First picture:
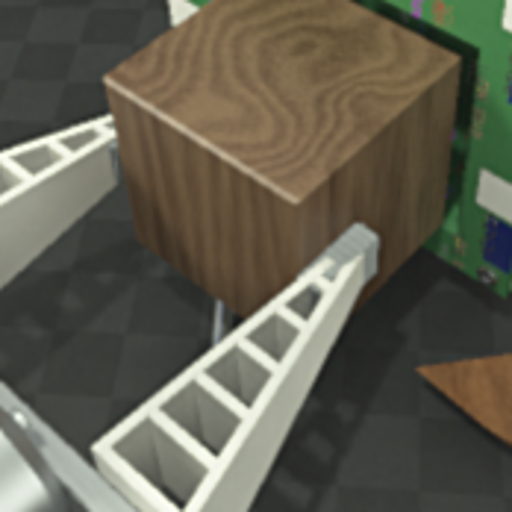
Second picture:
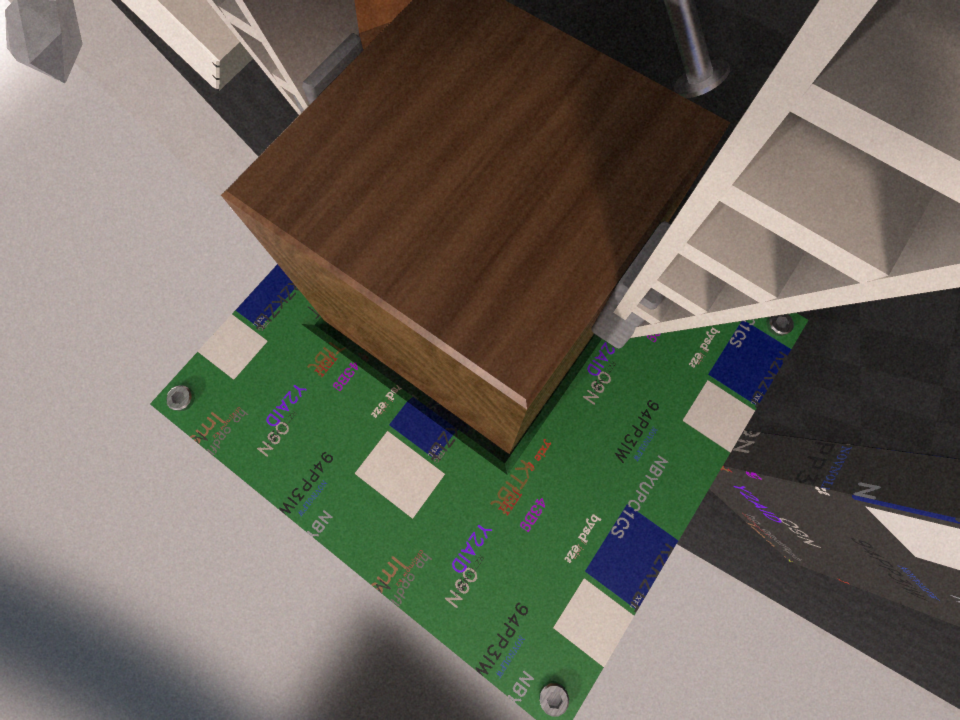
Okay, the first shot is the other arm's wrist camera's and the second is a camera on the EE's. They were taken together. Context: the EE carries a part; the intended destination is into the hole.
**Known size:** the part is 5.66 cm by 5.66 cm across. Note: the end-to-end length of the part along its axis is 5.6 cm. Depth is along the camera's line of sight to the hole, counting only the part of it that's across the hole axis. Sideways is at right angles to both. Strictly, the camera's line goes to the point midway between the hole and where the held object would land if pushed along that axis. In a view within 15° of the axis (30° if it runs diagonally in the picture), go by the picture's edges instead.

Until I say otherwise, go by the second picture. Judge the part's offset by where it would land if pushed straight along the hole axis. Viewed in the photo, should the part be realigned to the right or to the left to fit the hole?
Left

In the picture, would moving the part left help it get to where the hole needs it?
Yes
